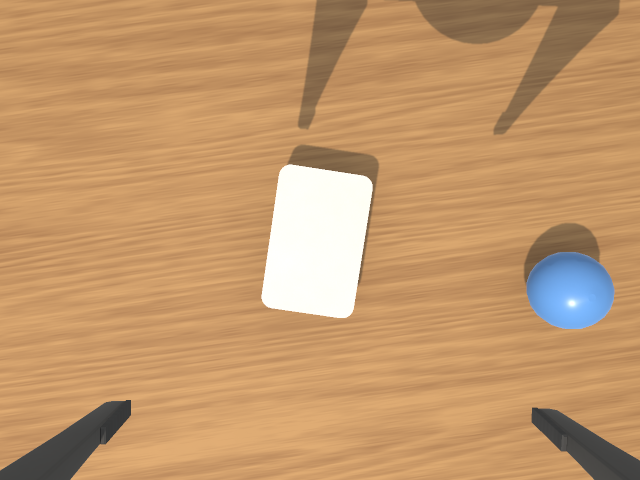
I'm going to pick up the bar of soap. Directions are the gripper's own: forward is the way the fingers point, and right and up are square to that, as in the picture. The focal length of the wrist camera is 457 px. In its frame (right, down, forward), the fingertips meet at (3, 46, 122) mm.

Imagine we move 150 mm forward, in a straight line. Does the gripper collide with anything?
No

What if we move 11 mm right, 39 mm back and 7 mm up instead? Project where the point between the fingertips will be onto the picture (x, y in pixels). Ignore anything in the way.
(405, 467)

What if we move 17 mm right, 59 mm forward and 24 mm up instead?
(371, 286)

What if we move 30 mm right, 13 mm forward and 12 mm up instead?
(434, 352)

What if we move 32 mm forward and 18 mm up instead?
(330, 316)

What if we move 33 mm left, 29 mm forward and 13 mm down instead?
(227, 408)

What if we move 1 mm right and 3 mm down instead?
(337, 422)

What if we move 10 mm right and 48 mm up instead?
(374, 232)
